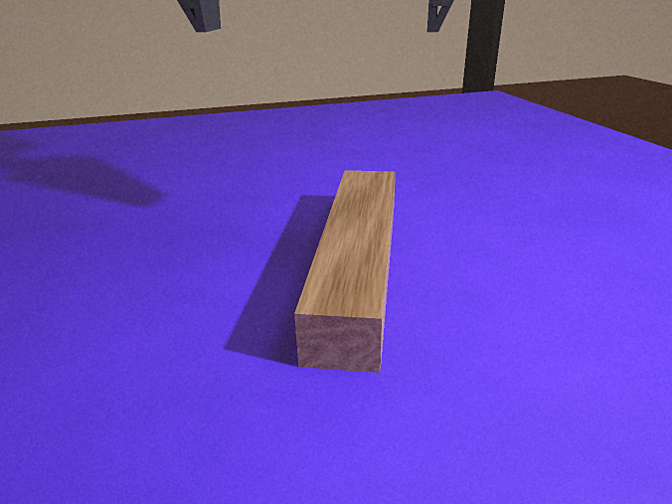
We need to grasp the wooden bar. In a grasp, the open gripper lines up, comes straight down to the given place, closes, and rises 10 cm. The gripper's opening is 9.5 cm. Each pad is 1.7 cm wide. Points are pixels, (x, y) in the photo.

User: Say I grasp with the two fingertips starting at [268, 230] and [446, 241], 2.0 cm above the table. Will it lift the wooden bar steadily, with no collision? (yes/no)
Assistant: yes
